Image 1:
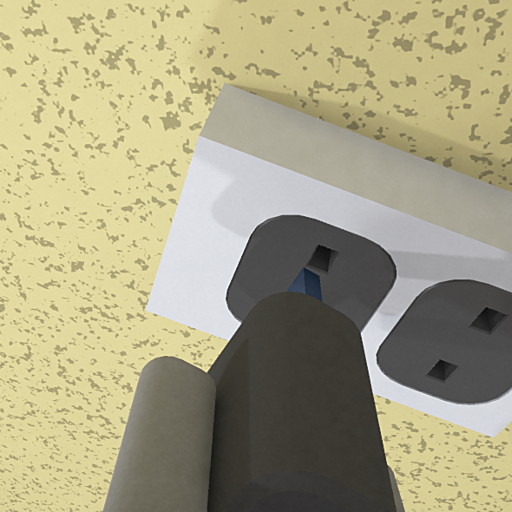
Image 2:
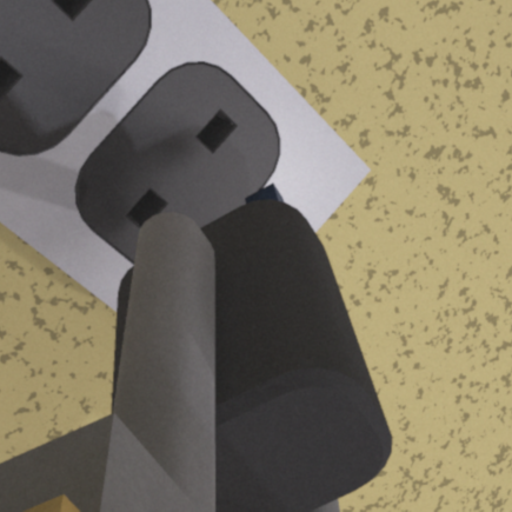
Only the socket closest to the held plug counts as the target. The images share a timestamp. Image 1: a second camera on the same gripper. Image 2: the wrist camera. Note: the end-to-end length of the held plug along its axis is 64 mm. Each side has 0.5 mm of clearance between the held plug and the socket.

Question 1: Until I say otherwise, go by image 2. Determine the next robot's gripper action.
Swing the held plug's back end 16 degrees right and 11 degrees up in the image, pivoting on its tip. Roll it 12 degrees counterclockwise, as seen from its back end. Move the held plug 2 mm left and 7 mm up in the image. Then guide it straight in.

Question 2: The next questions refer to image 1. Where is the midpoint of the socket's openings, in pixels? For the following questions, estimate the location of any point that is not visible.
(306, 289)

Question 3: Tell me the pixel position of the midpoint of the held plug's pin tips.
(276, 319)

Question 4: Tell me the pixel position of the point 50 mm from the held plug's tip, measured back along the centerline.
(273, 503)

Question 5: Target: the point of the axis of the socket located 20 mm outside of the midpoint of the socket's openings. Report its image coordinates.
(293, 356)

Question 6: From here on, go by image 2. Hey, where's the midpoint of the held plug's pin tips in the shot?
(214, 223)

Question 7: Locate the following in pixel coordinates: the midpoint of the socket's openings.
(181, 170)

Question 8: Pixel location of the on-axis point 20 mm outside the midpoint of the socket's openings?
(215, 197)

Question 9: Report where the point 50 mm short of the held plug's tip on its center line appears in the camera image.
(240, 401)

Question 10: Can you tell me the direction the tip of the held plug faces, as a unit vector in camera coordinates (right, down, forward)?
[-0.05, -0.44, 0.89]

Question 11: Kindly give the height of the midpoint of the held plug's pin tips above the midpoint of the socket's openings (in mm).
15 mm

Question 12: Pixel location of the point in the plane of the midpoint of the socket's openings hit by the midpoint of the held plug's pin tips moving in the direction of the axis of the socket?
(189, 201)

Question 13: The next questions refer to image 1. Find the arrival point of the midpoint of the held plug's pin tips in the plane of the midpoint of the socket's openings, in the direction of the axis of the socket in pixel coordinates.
(287, 270)
